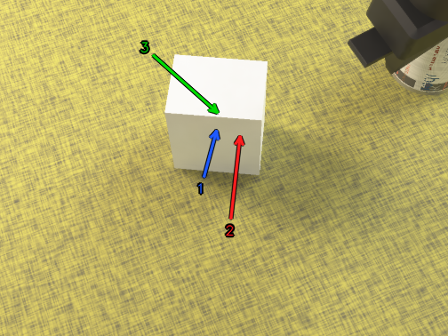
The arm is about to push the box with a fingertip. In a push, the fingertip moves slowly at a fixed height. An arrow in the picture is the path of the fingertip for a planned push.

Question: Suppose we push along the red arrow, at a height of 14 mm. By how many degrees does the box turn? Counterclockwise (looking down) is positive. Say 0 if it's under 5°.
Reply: 38
